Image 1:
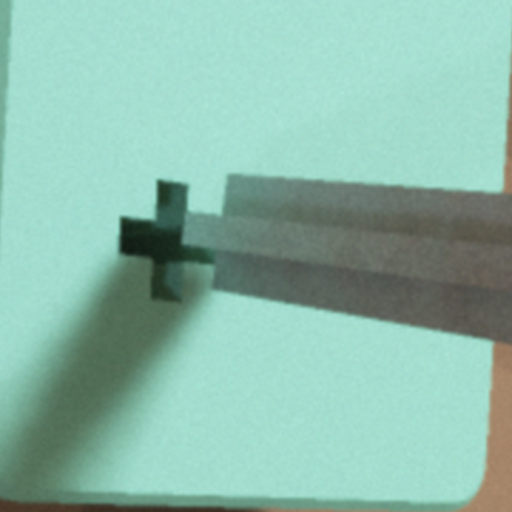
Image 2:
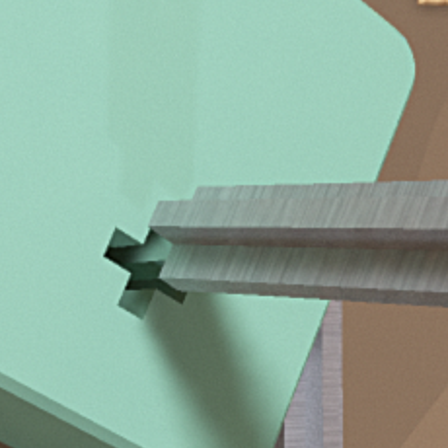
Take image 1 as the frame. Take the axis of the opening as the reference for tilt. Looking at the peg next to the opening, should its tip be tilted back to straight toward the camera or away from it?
Its tip should be tilted back toward the camera.

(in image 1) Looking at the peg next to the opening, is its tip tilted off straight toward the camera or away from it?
Its tip is tilted off away from the camera.

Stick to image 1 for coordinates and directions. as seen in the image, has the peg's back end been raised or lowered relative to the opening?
it's been lowered.

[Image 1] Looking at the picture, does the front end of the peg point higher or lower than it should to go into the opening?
higher

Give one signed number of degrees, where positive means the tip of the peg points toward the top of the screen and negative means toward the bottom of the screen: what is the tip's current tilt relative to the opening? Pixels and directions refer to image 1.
8

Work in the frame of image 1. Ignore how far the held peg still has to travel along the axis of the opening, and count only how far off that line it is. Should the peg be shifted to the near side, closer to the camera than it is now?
Yes

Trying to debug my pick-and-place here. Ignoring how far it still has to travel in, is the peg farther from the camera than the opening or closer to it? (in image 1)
Farther
